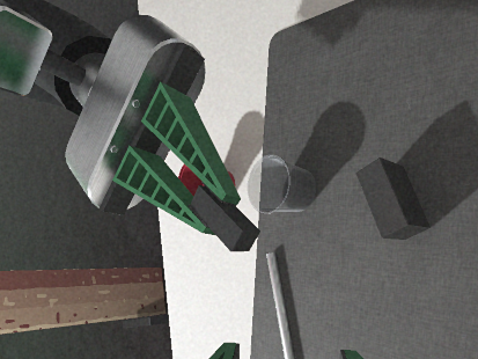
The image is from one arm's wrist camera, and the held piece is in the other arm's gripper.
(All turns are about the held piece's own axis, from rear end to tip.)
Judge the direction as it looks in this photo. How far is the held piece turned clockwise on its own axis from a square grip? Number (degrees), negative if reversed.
-8
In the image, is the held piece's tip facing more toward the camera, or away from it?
Toward
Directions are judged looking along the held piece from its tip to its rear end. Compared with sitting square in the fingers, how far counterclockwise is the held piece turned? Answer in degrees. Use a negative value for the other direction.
8
